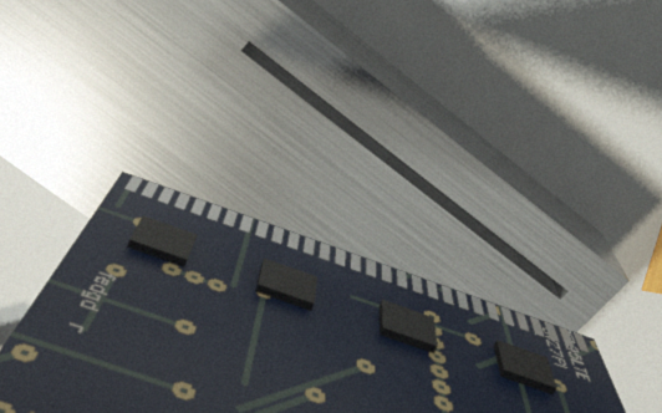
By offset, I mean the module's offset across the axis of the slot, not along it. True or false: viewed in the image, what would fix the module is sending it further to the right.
True
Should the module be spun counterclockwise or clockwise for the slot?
Clockwise
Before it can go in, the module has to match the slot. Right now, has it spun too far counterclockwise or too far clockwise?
counterclockwise
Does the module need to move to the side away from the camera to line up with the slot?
No
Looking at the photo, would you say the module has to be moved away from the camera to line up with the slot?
No
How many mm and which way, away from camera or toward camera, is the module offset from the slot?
0.9 mm away from the camera.
